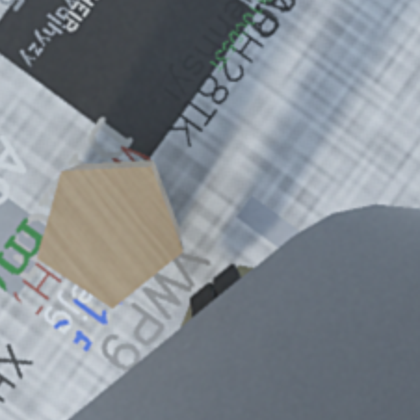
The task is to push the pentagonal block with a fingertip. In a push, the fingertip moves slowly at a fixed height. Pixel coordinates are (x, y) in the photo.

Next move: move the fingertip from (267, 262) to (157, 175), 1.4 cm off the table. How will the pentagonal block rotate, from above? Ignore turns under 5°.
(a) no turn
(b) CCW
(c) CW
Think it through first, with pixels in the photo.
In the photo, it goes mostly left.
The center of mass is at (114, 221).
The push's line passes above the center of mass.
Pushing left, above the center of mass, turns it counterclockwise.
Answer: b
